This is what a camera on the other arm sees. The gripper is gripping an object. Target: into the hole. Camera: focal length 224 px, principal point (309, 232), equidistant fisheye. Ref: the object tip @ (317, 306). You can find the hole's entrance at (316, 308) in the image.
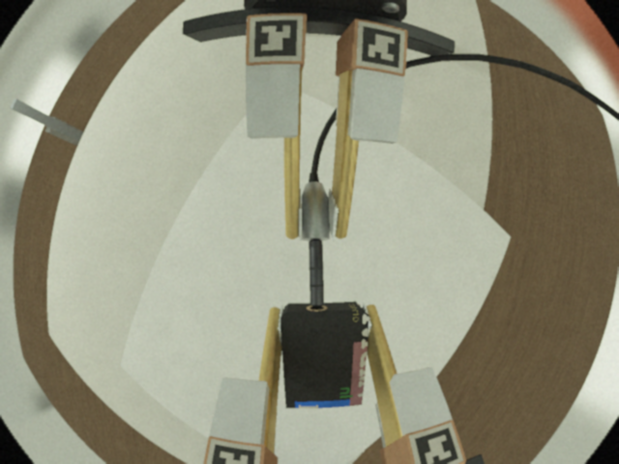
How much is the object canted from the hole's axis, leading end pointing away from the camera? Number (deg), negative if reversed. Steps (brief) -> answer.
Leading end at (317, 306)
50 mm back along its center line: (314, 196)
If it were straight, that would be at (315, 194)
The difference has a component of 2.2 px further from the camera
At about 0.48 px/mm, that's 2.2 / 0.48 = 4.6 mm
Its back end leans asin(4.6 / 50) = 5° that way, so its leading end points nearer to the camera
Answer: -5
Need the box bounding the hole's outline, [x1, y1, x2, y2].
[309, 306, 324, 310]
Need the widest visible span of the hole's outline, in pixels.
15
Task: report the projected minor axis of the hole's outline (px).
4
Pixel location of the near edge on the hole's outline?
(316, 310)
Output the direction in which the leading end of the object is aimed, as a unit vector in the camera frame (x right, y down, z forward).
[0.02, 0.99, -0.15]
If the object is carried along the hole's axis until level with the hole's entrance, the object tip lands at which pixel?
(317, 310)
